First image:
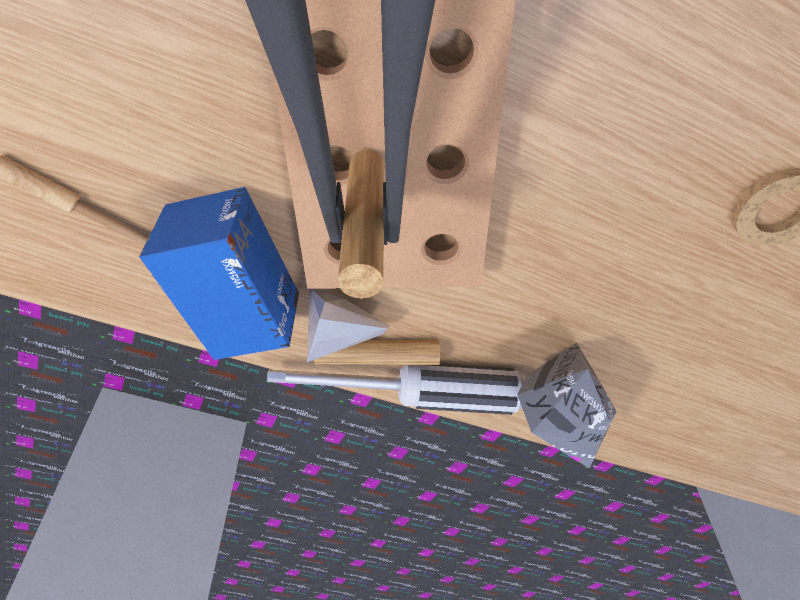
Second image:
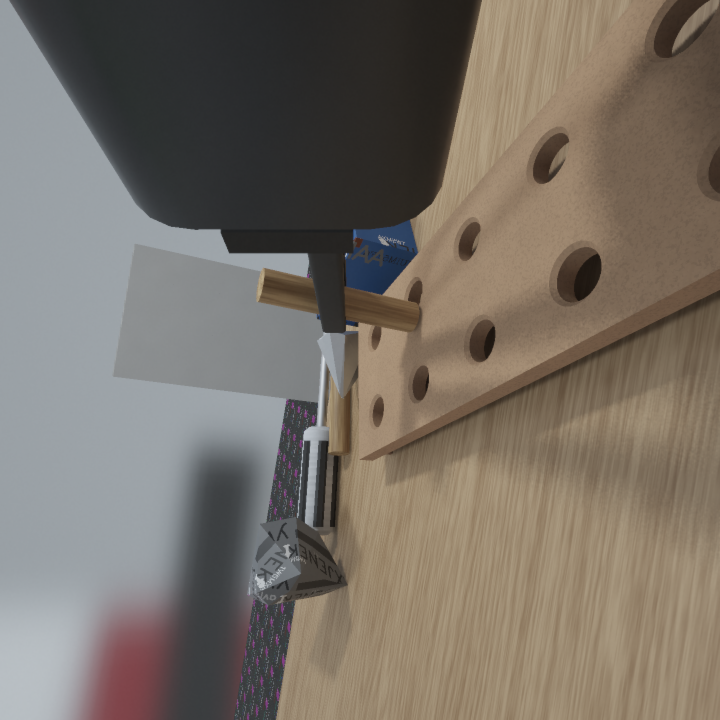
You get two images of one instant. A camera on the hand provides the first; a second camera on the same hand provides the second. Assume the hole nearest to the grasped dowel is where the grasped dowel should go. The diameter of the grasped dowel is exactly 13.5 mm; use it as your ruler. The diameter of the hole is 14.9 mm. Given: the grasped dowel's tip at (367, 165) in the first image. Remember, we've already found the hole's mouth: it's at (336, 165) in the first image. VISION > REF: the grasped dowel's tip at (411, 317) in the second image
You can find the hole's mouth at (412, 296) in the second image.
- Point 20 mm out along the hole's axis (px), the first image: (332, 195)
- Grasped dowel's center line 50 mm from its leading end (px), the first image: (362, 246)
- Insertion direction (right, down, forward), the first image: [0.00, -0.69, 0.72]
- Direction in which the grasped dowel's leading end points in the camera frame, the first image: [-0.01, -0.67, 0.74]
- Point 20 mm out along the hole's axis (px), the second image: (372, 286)
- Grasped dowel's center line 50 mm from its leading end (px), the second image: (302, 294)
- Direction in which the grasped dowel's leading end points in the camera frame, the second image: [0.91, 0.15, 0.38]
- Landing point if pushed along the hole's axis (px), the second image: (415, 318)
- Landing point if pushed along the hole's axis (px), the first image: (367, 163)
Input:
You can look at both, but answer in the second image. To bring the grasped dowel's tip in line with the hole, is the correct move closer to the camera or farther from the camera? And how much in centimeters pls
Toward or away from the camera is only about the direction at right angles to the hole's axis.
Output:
Farther, 0.74 cm
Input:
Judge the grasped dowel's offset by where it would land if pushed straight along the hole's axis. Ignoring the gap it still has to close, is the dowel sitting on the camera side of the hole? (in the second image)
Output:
Yes
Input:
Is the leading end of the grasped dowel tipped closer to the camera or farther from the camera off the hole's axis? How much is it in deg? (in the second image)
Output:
Farther, 1 deg
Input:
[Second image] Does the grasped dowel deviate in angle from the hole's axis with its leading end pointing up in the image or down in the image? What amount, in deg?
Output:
0 deg
